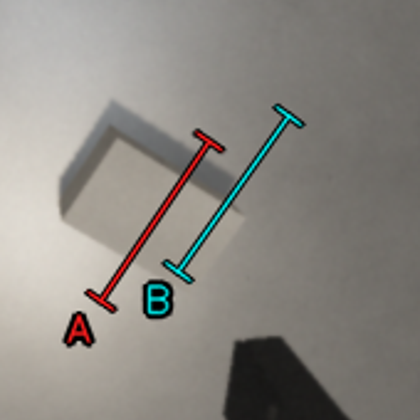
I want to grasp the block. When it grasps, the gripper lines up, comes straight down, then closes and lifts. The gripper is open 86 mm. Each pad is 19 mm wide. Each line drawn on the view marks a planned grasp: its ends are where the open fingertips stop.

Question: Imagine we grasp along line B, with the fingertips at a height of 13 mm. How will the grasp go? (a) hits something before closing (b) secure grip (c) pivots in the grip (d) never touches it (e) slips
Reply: a
